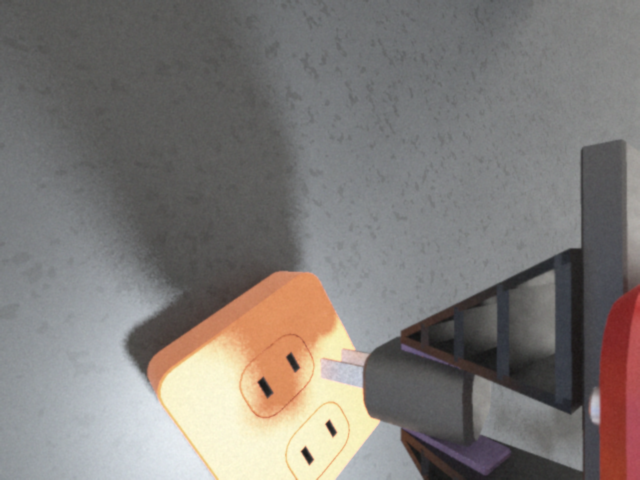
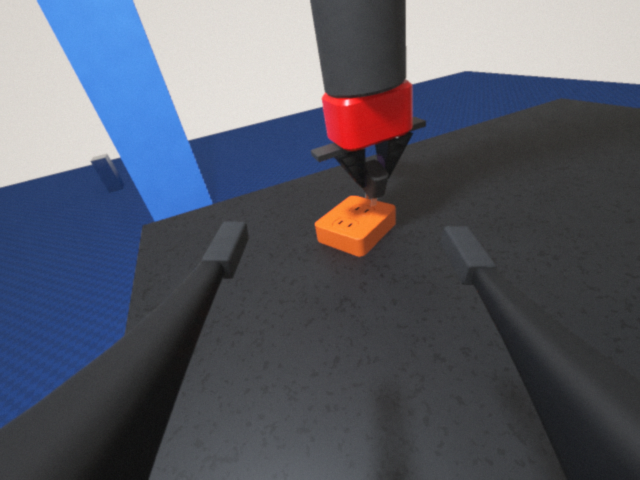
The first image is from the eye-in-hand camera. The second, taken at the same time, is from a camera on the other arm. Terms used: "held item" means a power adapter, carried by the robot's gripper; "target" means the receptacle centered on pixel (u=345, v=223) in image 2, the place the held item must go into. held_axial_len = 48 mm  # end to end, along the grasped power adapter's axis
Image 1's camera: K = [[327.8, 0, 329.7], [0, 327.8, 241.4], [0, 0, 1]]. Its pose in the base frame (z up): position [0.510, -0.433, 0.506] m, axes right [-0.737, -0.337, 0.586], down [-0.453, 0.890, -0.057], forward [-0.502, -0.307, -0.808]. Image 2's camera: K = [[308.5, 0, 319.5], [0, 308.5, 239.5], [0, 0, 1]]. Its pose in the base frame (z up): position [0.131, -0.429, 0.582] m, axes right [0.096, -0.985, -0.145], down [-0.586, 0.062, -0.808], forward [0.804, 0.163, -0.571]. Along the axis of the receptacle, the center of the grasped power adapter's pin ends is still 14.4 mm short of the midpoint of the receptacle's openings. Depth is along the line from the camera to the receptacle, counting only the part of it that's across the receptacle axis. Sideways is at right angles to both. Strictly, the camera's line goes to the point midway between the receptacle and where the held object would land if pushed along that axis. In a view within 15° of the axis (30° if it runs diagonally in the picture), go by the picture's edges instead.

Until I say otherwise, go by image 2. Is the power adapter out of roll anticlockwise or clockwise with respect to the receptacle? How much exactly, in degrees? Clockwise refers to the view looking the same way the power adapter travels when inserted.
clockwise, 30°

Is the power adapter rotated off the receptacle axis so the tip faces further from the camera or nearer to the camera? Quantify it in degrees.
further, 19°

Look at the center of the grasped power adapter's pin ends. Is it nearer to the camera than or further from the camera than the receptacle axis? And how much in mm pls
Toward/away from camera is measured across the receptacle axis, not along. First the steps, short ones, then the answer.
Image 2: tip at (370, 201), receptacle at (345, 223)
Image 1: tip at (331, 362), receptacle at (319, 441)
Let g be the gap along the axis, d the offset away from image 2's camera, and s the offset to the right in image 2
s ≈ 29.4 mm
In image 2 it looks 20.6 mm out along the axis: 0.84 g + 0.54 d - 0.03 s = 20.6
In image 1 it looks -9.6 mm out along the axis: 0.68 g - 0.69 d - 0.26 s = -9.6
Solving: g = 14.5 mm, d = 17.2 mm
Answer: further, 17.2 mm
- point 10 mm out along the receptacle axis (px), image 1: (335, 454)
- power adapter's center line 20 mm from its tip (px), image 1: (385, 373)
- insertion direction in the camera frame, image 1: [-0.59, 0.06, 0.81]
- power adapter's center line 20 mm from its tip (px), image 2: (372, 188)
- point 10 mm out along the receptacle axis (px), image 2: (344, 215)
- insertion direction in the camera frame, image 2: [0.14, 0.81, 0.57]
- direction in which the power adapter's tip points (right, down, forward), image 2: [0.03, 0.59, 0.81]
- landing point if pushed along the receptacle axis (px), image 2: (371, 213)
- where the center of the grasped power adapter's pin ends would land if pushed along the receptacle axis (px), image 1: (309, 353)

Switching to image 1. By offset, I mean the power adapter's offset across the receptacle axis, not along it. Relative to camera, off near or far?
Near

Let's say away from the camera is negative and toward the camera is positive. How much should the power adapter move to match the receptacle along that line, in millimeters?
-23.5 mm

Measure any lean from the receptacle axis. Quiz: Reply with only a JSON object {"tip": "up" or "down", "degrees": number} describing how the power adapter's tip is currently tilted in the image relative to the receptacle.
{"tip": "down", "degrees": 11}
